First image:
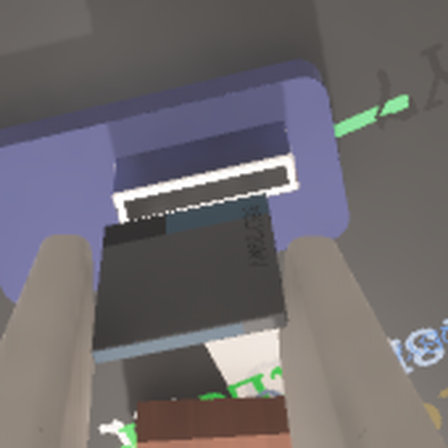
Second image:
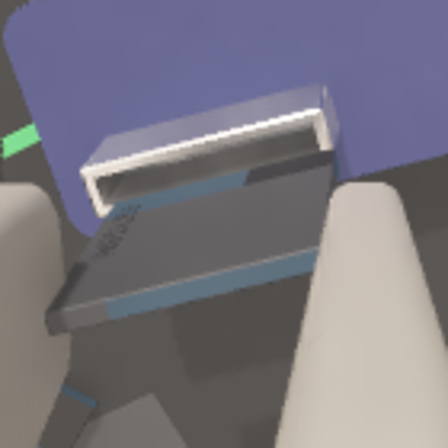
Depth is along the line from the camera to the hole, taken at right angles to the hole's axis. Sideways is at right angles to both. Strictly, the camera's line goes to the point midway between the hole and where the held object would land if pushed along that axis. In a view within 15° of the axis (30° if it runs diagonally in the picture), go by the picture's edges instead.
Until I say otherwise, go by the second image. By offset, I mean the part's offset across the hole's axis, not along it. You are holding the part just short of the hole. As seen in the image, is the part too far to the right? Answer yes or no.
Yes

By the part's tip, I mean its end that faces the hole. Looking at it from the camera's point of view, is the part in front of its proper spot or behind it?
front

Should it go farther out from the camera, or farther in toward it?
Farther out from the camera, 1 mm.

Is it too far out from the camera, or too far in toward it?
Too far in toward the camera, 1 mm.

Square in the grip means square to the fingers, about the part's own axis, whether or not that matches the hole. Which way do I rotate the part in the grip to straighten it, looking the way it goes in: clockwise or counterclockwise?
clockwise

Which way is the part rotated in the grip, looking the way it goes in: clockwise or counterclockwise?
counterclockwise

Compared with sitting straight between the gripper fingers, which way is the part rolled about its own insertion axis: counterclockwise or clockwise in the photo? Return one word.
counterclockwise
